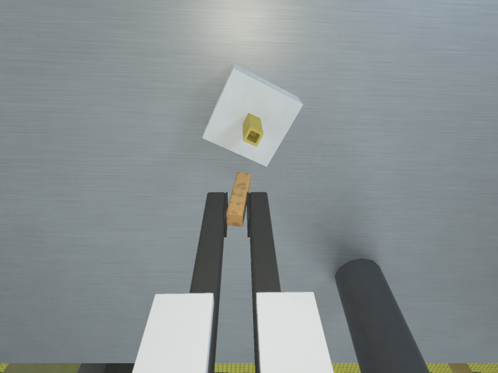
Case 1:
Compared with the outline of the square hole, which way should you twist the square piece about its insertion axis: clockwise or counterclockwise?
Twist it clockwise.
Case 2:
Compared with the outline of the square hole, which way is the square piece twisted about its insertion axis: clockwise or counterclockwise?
It's twisted counterclockwise.
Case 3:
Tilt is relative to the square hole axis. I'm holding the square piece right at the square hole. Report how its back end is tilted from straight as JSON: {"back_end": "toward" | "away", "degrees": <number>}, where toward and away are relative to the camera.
{"back_end": "away", "degrees": 4}
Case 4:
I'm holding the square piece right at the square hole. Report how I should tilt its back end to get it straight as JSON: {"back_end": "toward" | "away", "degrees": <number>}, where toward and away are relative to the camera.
{"back_end": "toward", "degrees": 4}
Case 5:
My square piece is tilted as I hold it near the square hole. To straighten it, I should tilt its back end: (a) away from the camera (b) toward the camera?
b
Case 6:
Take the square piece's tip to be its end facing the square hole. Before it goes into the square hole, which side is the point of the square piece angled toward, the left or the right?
It's angled toward the right.
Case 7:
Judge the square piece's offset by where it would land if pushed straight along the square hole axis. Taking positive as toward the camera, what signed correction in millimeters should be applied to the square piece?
-3.9 mm
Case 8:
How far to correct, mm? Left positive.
-9.4 mm
